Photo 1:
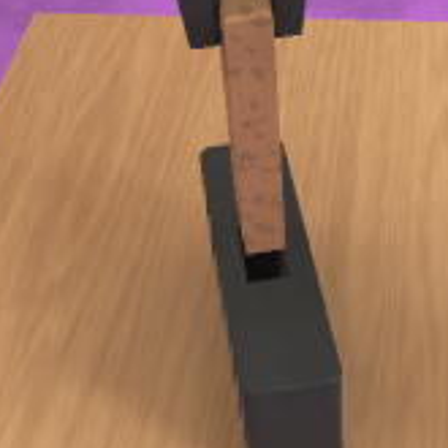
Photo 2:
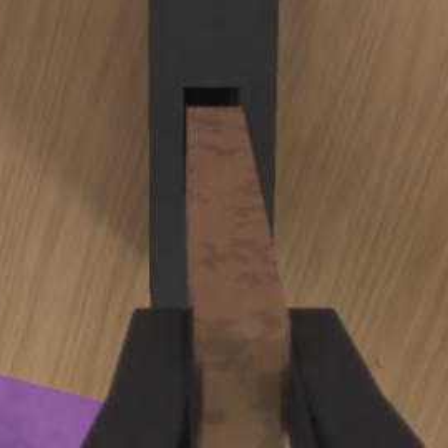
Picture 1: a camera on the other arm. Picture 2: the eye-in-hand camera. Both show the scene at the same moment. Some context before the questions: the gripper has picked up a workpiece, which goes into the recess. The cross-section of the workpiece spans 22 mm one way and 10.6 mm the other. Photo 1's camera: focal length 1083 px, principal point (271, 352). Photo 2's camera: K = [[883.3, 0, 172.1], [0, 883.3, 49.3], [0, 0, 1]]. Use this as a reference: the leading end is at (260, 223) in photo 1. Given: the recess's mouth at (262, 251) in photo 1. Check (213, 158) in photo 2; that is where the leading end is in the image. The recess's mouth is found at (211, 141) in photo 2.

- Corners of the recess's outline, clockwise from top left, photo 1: (236, 226), (276, 221), (289, 276), (247, 282)
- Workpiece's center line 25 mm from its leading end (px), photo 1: (254, 156)
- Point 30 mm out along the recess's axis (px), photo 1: (254, 166)
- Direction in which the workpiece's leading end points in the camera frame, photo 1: [0.05, 0.59, 0.81]
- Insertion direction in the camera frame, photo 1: [0.06, 0.65, 0.75]
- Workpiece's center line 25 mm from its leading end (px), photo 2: (219, 216)
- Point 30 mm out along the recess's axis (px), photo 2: (218, 190)
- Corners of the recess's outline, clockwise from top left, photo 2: (183, 87), (239, 87), (238, 194), (183, 194)
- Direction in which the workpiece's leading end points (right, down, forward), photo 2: [0.00, -0.27, 0.96]
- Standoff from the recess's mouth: 10.6 mm
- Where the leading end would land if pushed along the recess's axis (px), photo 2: (211, 143)
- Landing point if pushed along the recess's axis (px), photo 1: (262, 252)
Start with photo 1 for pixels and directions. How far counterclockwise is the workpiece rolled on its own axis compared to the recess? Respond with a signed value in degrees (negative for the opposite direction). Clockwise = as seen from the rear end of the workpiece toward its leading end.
0
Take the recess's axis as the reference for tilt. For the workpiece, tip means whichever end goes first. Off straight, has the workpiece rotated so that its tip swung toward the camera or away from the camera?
Away from the camera
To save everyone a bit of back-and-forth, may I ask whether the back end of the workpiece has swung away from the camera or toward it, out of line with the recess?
Toward
